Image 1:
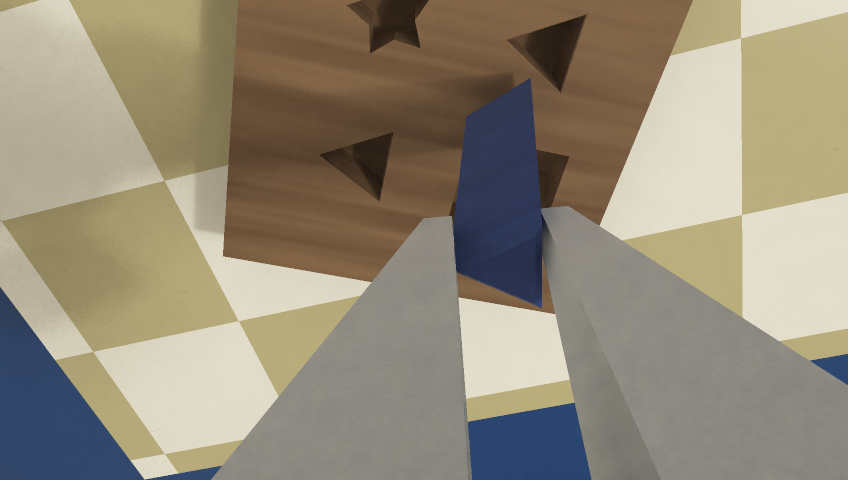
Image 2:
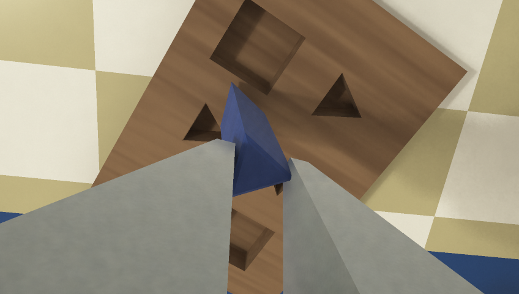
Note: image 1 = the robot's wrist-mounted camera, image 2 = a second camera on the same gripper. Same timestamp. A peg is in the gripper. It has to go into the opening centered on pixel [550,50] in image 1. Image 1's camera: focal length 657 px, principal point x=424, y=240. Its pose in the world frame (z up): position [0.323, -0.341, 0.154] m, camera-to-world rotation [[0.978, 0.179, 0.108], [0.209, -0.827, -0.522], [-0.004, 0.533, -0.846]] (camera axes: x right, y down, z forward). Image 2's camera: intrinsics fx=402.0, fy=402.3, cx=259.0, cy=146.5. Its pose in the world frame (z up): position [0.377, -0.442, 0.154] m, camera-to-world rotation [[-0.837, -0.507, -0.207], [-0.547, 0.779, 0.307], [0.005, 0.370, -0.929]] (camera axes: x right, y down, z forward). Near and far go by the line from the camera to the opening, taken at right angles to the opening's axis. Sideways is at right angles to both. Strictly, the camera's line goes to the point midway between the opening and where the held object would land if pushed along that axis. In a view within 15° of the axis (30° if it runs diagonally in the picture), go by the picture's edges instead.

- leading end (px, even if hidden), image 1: x=509, y=112
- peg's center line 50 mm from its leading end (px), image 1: x=510, y=218
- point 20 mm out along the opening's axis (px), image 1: x=564, y=75
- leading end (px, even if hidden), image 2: x=238, y=106
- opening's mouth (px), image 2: x=205, y=129
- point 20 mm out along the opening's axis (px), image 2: x=199, y=146
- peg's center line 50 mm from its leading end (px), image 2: x=250, y=149
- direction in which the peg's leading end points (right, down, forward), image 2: [-0.12, -0.35, 0.93]
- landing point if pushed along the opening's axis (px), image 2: x=239, y=104
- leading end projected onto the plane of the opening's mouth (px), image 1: x=507, y=108
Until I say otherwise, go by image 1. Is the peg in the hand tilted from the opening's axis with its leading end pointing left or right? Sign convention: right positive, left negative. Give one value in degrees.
6.5
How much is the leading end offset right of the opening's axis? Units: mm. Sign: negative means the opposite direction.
-15.5
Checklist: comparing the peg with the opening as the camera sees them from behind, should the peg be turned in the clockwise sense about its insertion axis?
Yes
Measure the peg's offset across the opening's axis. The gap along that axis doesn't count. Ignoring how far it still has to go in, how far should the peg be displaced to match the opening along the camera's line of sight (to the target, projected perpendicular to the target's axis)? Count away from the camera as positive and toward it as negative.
-9.8 mm
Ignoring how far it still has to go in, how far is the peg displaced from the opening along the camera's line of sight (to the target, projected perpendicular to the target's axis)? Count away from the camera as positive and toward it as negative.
+9.8 mm
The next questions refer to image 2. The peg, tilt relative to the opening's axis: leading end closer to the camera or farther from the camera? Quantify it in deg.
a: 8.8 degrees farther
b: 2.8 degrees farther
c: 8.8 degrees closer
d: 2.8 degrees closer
b
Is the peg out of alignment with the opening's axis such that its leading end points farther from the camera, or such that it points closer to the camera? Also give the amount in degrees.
farther, 2.8 degrees
